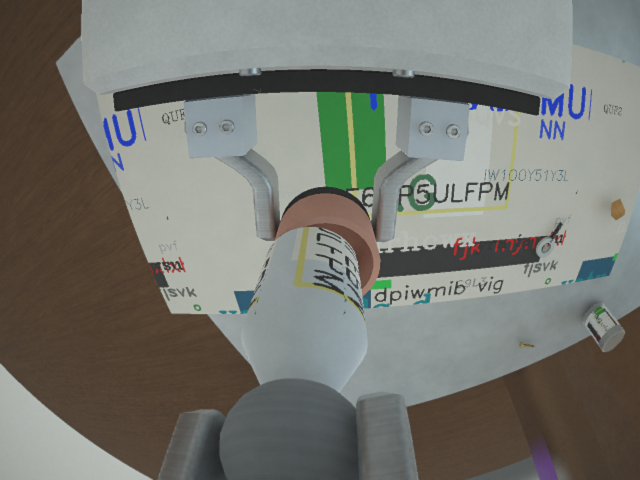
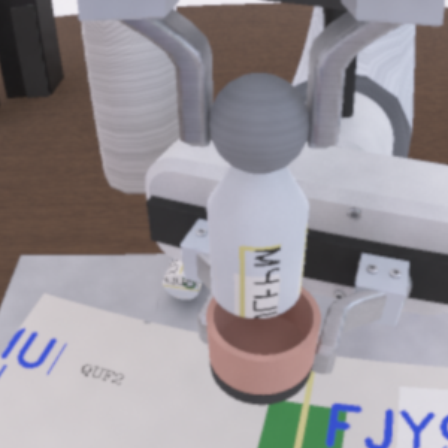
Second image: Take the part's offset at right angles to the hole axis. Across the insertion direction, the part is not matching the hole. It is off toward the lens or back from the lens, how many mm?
Back from the lens, 4.7 mm.
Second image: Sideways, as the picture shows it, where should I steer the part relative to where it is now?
Further right
